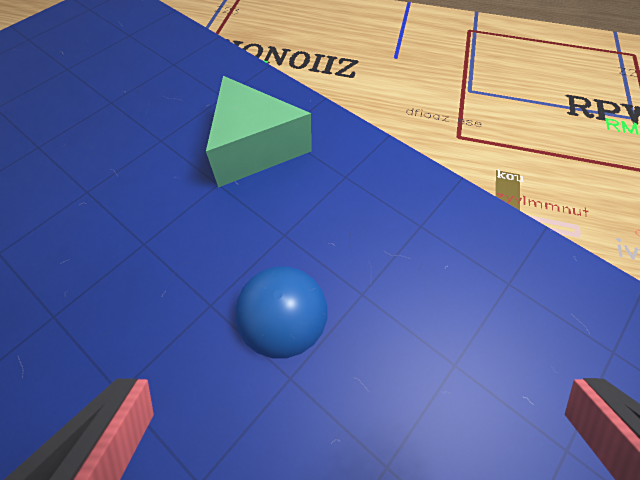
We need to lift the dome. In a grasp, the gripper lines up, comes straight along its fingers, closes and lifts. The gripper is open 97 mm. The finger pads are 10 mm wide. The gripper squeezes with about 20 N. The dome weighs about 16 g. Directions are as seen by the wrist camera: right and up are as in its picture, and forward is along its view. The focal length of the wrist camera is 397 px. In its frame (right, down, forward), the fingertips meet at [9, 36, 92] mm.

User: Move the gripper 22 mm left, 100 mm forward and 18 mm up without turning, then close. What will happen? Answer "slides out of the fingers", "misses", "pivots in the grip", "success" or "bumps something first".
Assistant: slides out of the fingers

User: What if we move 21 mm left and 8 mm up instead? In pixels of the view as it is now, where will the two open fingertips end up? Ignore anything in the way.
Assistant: [60, 362] and [476, 362]

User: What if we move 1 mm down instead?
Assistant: [152, 401] and [568, 401]

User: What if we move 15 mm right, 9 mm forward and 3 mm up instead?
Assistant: [223, 371] and [601, 371]

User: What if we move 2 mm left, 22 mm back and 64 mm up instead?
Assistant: [88, 81] and [637, 84]

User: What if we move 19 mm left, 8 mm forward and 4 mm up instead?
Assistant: [89, 370] and [473, 370]
